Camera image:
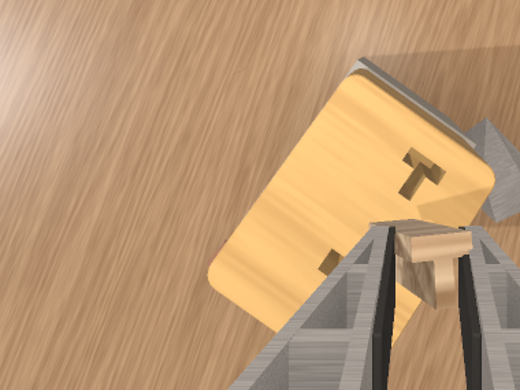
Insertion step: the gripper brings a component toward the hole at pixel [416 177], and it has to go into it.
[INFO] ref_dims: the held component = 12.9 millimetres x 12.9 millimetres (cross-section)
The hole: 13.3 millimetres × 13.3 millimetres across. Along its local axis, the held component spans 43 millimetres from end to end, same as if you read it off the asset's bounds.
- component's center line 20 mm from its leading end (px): (411, 255)

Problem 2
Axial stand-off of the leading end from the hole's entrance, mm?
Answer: Unclear from nearly end-on: about 4 to 21 mm. A side view would help.
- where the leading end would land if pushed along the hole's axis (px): (390, 230)

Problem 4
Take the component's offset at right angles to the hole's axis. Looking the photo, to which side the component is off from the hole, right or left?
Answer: Left

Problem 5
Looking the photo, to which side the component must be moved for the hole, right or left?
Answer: Right

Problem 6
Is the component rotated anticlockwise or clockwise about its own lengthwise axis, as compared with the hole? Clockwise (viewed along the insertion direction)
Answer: anticlockwise

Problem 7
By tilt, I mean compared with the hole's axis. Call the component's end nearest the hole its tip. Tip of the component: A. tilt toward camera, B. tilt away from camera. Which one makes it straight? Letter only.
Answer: A

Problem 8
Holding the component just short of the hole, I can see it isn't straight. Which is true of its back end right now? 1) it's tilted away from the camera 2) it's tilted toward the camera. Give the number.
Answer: 2

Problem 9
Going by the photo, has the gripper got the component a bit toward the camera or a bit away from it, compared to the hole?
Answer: A bit away from the camera, 13.3 mm.
